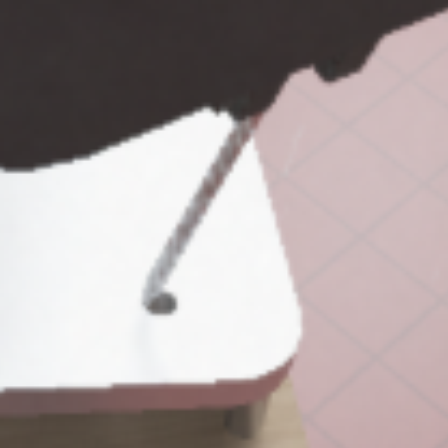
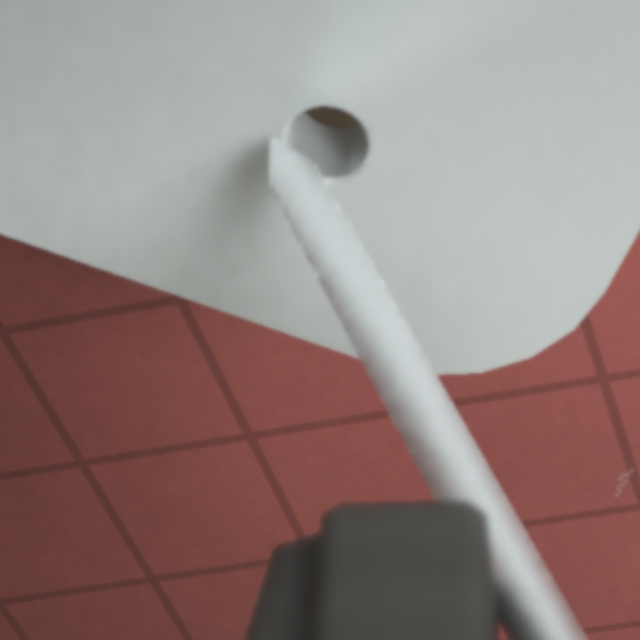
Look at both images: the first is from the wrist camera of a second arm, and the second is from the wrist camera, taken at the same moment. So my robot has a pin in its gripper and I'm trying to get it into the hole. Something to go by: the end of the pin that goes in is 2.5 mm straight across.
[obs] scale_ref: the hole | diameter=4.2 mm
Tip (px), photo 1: (140, 307)
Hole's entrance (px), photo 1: (160, 302)
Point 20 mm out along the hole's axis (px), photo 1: (179, 191)
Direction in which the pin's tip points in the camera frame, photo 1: [-0.35, 0.78, 0.51]
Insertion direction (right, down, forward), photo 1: [-0.02, 0.73, 0.68]
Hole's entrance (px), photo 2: (327, 144)
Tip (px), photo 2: (273, 140)
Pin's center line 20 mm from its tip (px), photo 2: (396, 365)
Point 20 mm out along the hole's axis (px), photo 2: (283, 384)
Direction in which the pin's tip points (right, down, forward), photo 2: [-0.39, -0.60, 0.69]
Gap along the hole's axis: 0.2 mm
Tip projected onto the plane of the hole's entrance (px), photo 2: (273, 138)
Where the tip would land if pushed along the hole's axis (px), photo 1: (140, 308)
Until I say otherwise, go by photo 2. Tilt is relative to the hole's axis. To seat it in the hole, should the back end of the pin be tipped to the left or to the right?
left
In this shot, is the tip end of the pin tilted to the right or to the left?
It's tilted to the left.
